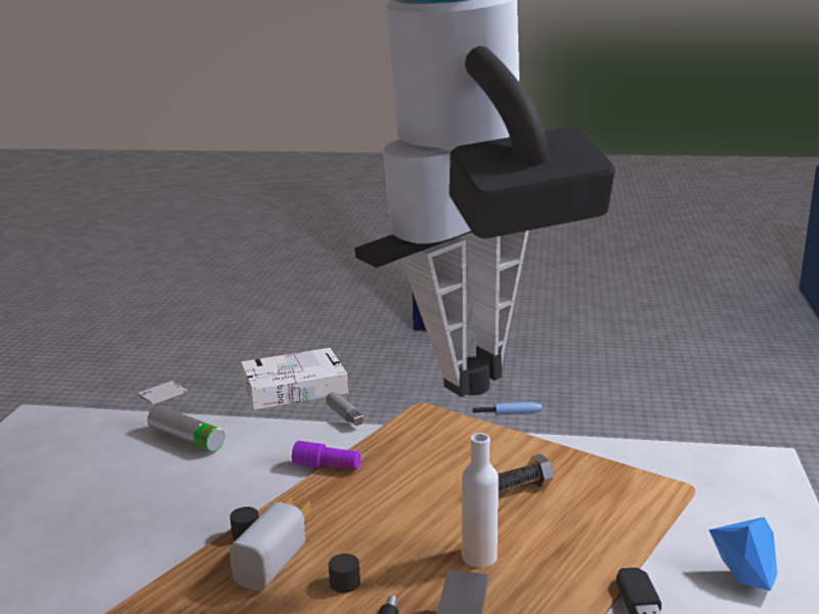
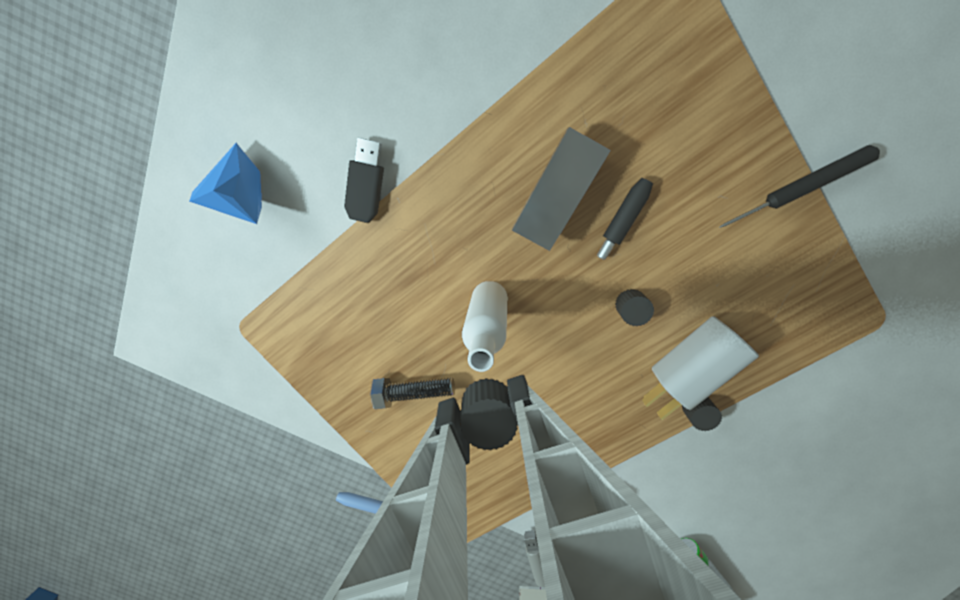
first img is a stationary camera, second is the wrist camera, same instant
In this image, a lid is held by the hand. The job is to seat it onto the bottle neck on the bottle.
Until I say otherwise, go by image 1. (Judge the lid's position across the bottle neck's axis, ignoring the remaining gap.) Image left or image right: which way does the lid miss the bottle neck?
Image left

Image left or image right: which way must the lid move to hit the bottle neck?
Image right

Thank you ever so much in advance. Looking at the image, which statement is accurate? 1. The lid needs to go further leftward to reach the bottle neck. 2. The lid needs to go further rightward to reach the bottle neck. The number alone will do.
2

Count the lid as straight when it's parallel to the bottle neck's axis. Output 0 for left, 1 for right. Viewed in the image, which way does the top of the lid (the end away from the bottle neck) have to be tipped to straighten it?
1

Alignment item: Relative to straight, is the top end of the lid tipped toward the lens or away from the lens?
The top end is tipped 5° toward the lens.

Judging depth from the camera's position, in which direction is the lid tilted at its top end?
Toward the camera's position

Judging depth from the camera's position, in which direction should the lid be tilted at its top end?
Away from the camera's position

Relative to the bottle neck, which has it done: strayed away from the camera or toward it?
toward

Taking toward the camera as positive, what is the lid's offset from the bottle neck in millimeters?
3 mm
